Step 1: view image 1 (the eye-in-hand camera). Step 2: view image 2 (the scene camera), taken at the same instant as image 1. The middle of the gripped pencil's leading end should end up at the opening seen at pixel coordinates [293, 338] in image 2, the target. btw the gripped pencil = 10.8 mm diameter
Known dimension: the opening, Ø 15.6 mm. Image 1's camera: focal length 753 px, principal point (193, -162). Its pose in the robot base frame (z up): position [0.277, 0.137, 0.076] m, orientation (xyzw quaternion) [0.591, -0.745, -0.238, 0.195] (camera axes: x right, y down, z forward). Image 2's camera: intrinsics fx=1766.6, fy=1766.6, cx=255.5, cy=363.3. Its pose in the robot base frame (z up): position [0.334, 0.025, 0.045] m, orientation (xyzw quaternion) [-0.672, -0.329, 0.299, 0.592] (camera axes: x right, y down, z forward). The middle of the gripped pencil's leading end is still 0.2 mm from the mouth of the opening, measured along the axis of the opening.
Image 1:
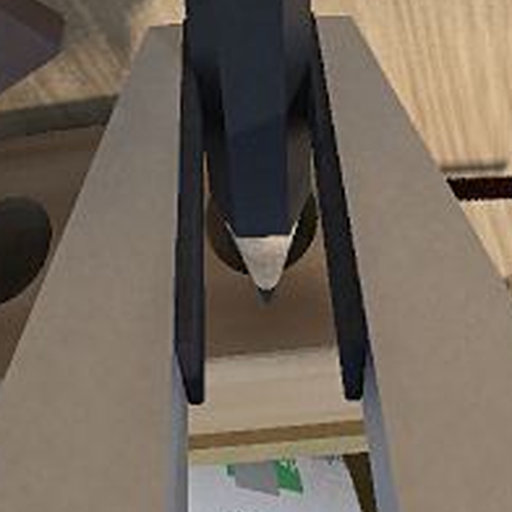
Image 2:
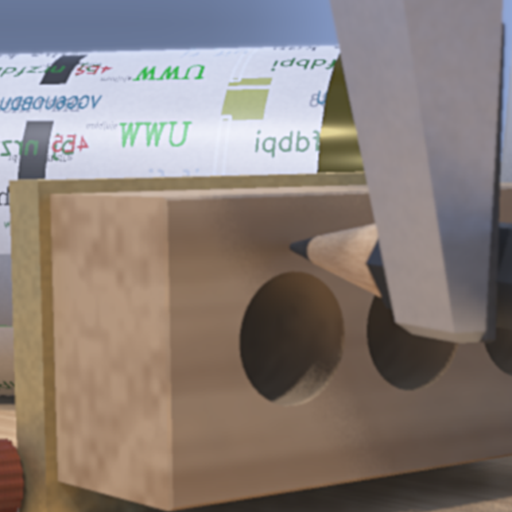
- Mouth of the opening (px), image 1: (260, 215)
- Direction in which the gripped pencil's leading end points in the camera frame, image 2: [-0.49, -0.12, 0.86]
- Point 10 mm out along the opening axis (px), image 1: (247, 176)
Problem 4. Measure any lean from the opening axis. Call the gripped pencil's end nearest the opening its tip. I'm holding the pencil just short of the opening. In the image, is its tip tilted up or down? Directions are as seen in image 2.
Up
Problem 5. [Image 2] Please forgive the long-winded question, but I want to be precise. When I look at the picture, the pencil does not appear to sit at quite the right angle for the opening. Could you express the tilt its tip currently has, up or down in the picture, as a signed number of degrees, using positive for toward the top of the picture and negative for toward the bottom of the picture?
+2°
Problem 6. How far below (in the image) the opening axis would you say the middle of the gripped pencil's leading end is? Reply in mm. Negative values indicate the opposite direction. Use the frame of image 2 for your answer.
-10.5
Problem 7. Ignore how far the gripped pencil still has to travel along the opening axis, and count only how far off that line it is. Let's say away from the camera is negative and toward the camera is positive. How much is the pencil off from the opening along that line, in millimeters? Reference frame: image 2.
+1.4 mm
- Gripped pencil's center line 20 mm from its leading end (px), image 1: (261, 211)
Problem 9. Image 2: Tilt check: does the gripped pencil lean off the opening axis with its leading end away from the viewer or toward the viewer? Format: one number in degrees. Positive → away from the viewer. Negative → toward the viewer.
+8
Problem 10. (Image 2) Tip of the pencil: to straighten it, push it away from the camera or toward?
Toward
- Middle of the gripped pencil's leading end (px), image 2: (293, 246)
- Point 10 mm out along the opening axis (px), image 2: (349, 345)
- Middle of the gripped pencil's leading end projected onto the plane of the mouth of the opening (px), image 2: (292, 246)
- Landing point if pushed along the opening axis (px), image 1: (267, 299)
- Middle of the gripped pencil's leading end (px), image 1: (267, 298)
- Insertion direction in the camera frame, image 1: [0.22, 0.79, 0.57]
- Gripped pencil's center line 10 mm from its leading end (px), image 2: (339, 252)
